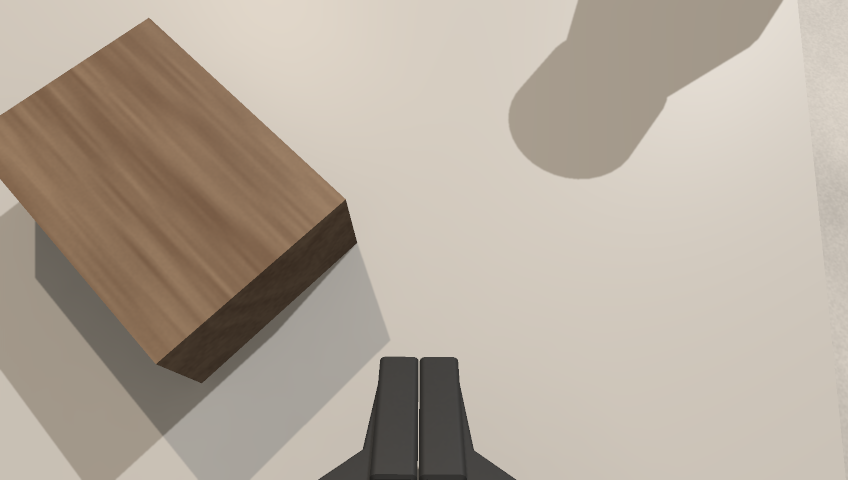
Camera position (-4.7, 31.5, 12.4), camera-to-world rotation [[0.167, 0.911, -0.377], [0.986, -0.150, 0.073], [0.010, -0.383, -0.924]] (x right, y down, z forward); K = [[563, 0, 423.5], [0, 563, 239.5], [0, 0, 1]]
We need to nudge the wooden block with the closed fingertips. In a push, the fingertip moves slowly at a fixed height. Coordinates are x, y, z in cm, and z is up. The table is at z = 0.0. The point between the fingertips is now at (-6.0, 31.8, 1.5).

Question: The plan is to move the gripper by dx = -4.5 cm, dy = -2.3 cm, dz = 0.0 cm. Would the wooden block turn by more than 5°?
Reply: Yes
